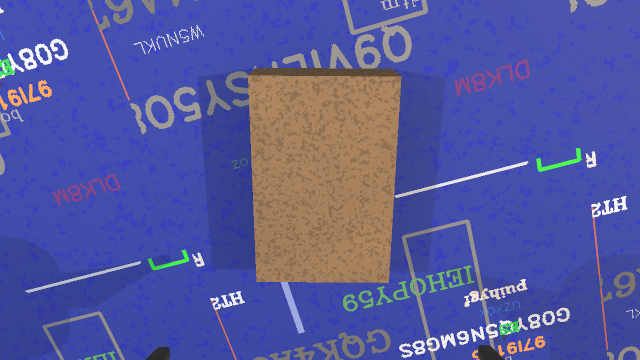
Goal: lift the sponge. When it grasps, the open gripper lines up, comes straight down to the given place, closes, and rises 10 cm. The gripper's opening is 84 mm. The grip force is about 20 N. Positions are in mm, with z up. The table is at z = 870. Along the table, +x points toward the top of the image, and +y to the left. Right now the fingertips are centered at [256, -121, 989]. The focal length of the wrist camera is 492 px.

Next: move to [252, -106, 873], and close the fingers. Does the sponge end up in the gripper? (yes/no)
no
